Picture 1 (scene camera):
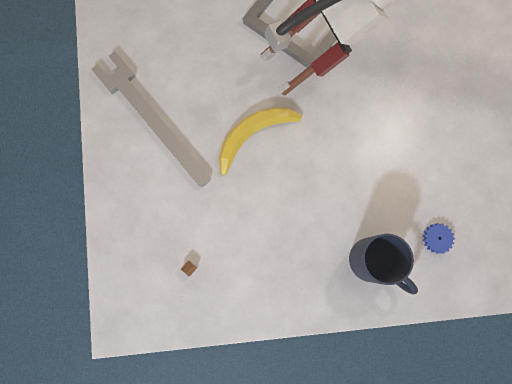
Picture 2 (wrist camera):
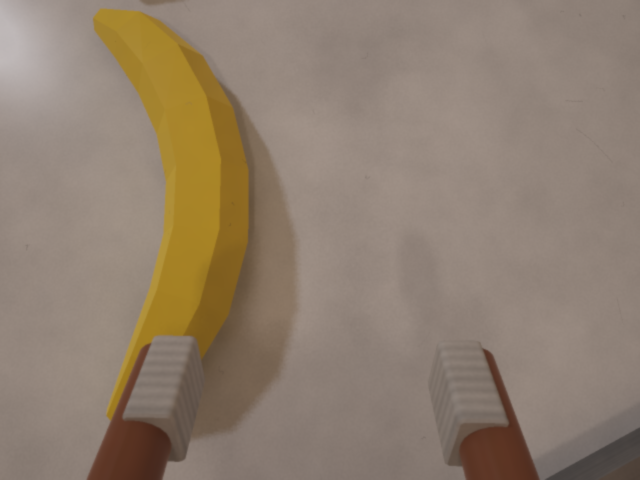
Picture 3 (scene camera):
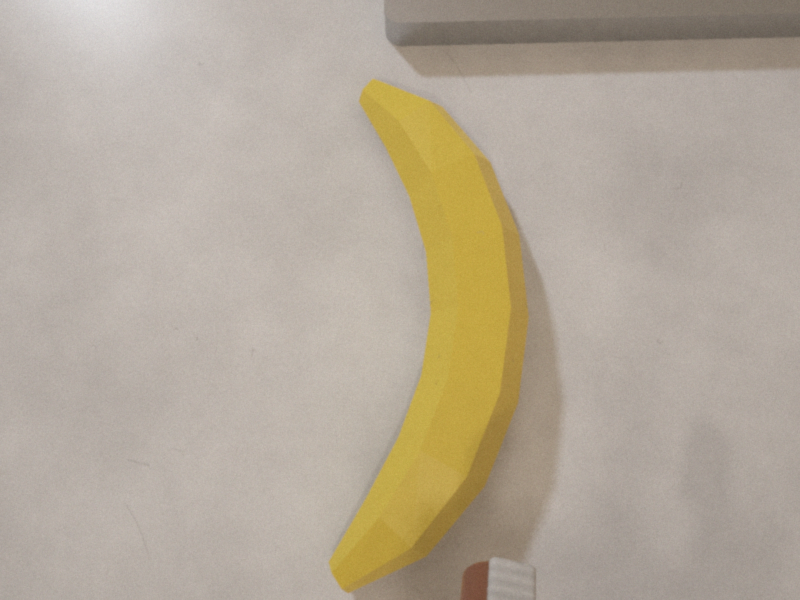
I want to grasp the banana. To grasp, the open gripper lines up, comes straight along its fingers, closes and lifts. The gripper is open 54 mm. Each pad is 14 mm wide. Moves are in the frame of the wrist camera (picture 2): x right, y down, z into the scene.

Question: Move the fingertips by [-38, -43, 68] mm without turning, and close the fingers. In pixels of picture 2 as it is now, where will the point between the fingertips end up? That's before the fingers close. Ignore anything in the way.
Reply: [218, 201]

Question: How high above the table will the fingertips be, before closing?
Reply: 15 mm

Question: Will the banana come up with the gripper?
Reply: Yes.
